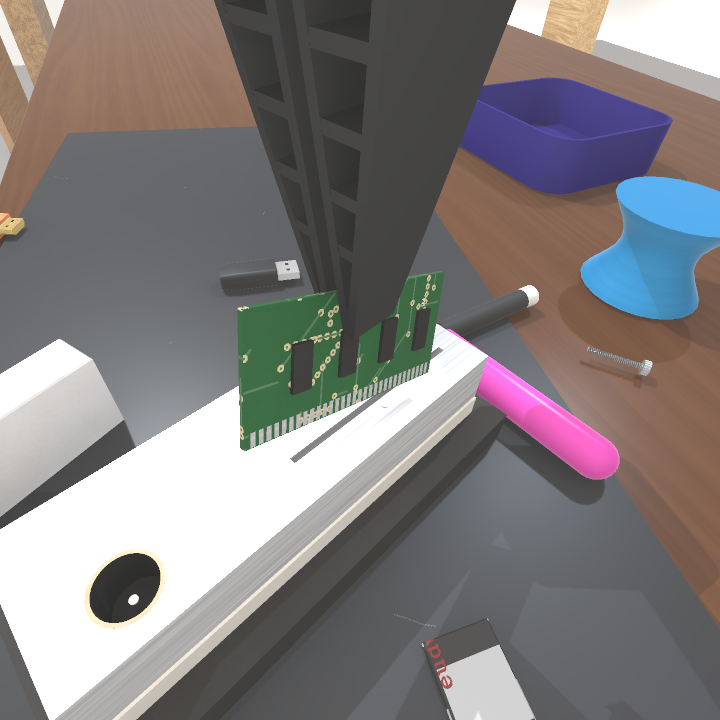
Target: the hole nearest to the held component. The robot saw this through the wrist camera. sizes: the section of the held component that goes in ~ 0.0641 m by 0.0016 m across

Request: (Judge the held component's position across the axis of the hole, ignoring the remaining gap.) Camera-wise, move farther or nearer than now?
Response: Farther

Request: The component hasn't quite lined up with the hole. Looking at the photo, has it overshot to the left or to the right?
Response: It has overshot to the left.

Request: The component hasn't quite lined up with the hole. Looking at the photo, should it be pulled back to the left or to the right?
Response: It should be pulled back to the right.

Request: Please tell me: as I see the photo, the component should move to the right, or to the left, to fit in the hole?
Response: To the right

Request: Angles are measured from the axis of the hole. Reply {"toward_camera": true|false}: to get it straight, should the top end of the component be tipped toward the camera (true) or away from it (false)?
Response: {"toward_camera": true}

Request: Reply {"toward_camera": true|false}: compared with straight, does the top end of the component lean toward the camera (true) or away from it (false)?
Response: {"toward_camera": false}

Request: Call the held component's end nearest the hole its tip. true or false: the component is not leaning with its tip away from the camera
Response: true
